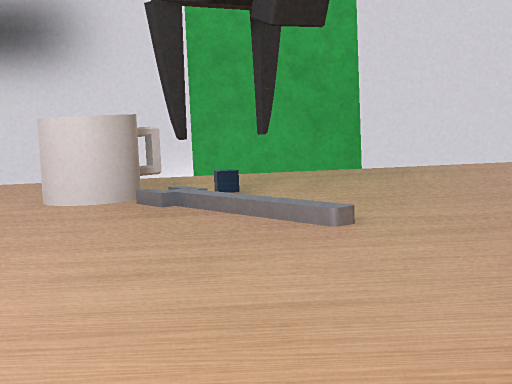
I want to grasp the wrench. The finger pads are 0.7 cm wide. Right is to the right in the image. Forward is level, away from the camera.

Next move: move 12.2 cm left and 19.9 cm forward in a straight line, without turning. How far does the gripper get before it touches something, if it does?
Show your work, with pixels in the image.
Path of the gripper's tip: (223, 137) to (110, 137)
Height above the table: 5.5 cm to 5.5 cm
After 12.9 cm, a finger hits the mug at (103, 115).
Answer: About 12.9 cm
